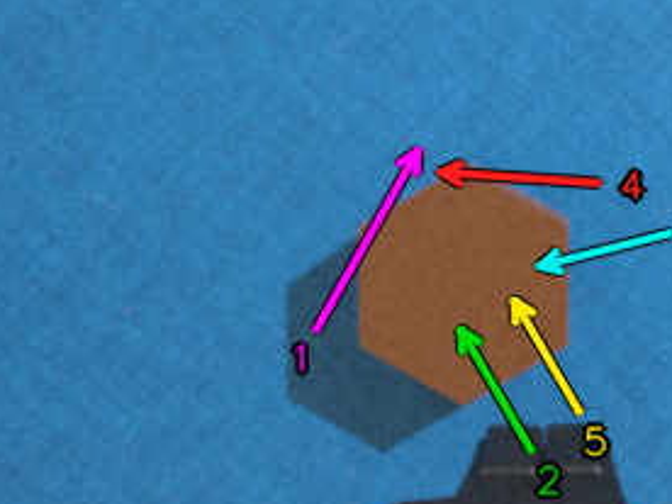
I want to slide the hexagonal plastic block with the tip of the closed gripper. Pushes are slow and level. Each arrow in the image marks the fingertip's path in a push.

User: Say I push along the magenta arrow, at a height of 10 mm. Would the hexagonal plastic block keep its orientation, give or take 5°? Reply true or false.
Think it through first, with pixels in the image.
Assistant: The push goes from (316, 329) to (417, 151).
In the image, it goes mostly up.
The center of mass is at (468, 279).
The push's line passes left of the center of mass.
Pushing up, left of the center of mass, turns it clockwise.
Answer: false
